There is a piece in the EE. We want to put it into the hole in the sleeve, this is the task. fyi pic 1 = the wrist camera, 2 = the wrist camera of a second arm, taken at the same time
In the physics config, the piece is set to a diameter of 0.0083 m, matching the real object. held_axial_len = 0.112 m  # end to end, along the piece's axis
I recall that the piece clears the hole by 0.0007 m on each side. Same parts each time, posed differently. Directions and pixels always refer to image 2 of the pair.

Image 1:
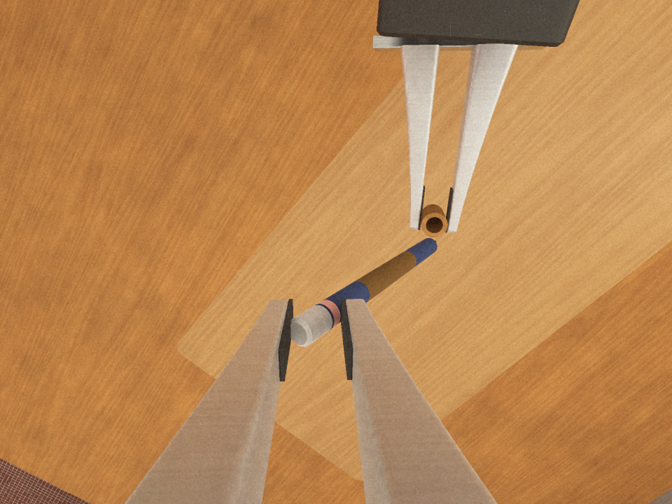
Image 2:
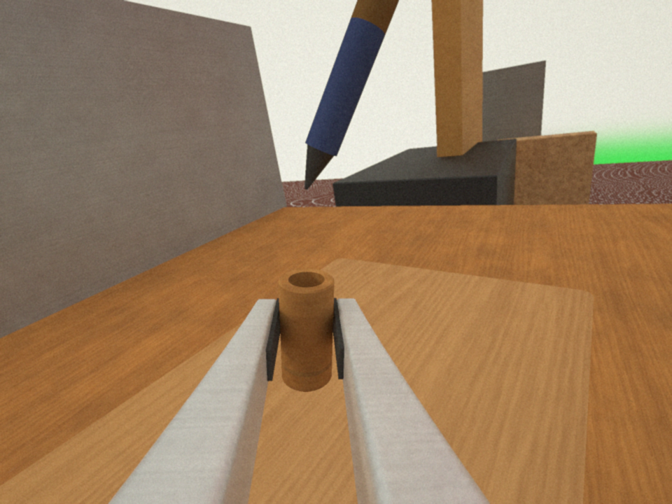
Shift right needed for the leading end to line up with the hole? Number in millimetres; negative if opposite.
0.1

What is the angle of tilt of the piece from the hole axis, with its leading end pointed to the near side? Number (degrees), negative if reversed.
0.3

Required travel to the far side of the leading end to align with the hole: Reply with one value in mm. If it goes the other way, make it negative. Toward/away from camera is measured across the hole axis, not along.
-3.6

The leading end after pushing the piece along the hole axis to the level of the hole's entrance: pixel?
(306, 273)

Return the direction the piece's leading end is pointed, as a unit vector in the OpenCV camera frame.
[-0.38, 0.88, 0.29]

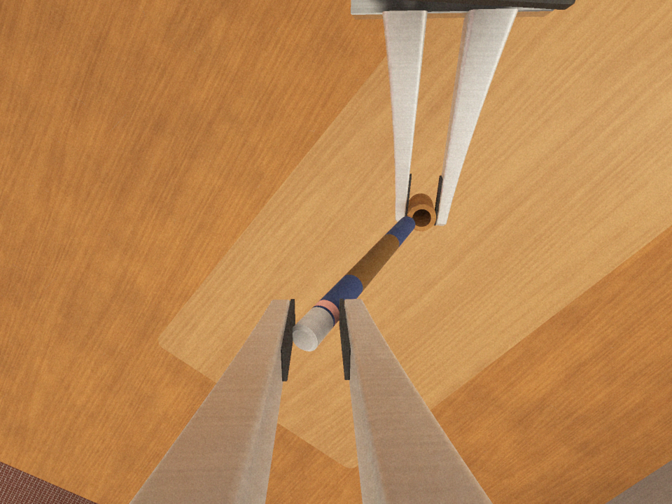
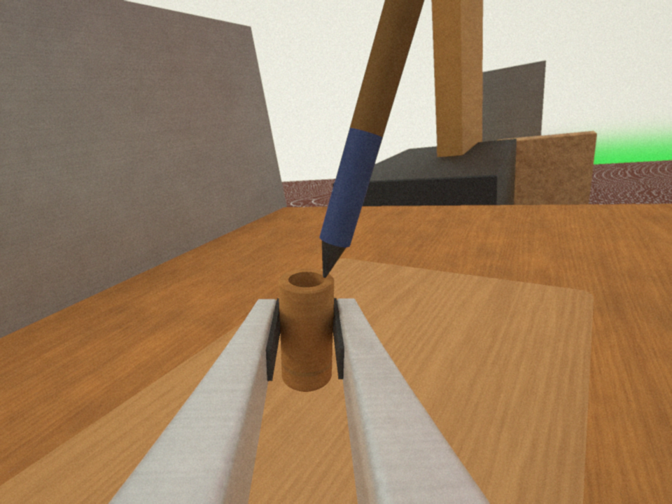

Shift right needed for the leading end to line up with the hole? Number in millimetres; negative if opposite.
-4.7

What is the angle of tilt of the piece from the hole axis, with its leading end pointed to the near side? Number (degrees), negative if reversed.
4.1

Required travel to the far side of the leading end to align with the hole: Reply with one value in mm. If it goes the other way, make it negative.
-0.6

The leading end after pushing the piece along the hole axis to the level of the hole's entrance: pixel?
(324, 278)

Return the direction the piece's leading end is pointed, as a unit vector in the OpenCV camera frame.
[-0.27, 0.93, 0.26]

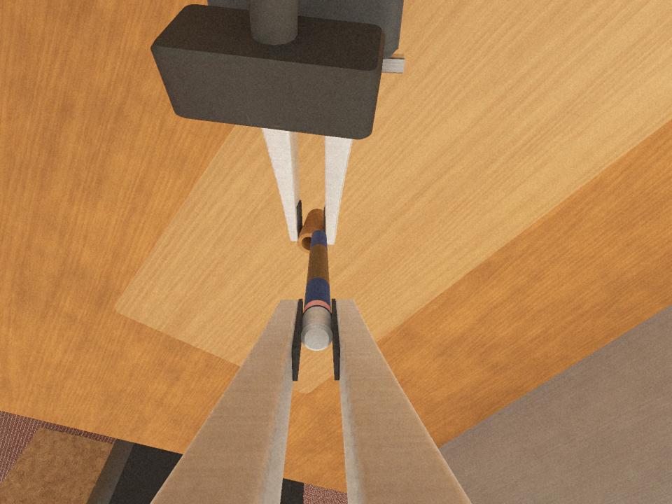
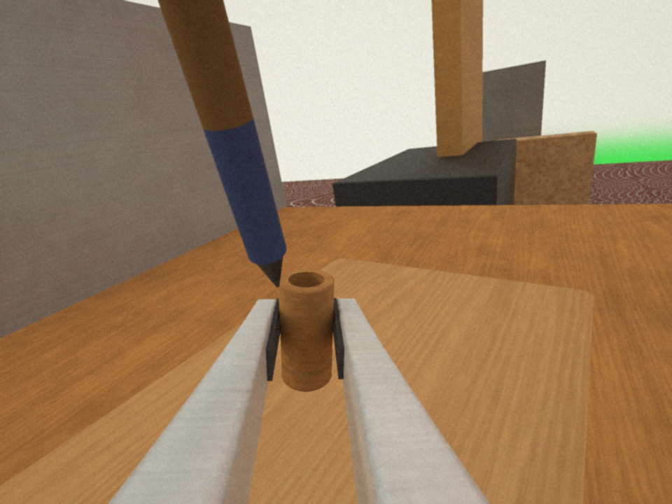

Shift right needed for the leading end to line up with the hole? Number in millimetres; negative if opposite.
7.1

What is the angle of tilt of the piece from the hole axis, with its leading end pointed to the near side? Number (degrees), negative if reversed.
-17.2

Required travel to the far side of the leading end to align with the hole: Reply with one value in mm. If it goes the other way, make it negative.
10.0

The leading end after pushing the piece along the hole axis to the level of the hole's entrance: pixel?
(278, 298)

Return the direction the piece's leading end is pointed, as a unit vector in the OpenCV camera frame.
[0.11, 0.77, 0.62]
